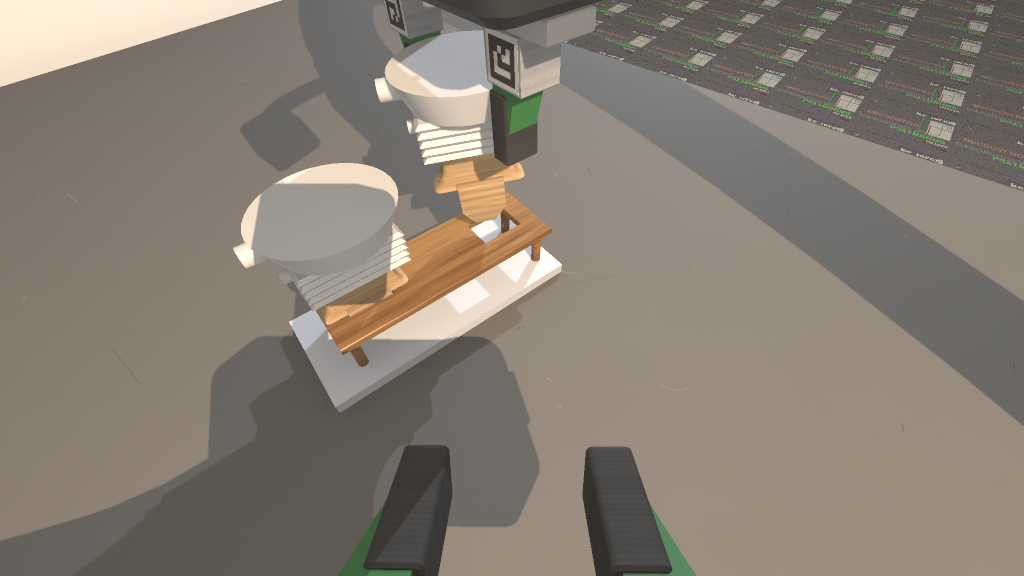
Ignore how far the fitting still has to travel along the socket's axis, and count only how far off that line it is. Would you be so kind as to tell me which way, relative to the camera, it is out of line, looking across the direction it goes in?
Toward the camera
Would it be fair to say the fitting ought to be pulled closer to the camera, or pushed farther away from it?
pushed
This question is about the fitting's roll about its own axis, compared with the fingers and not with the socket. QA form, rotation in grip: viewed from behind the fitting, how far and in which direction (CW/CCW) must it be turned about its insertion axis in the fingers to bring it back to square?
27° CCW
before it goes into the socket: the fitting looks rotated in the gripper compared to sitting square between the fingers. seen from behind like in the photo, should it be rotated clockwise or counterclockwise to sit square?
counterclockwise
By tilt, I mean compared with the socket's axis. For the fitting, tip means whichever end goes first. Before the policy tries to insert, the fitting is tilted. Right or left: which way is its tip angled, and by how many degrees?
Right, 3 degrees
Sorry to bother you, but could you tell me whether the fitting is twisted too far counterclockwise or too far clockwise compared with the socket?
Clockwise
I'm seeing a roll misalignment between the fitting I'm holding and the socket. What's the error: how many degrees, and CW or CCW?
27° CW
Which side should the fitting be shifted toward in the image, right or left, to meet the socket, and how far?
Right, 4.3 mm
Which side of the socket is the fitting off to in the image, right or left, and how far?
Left, 4.3 mm
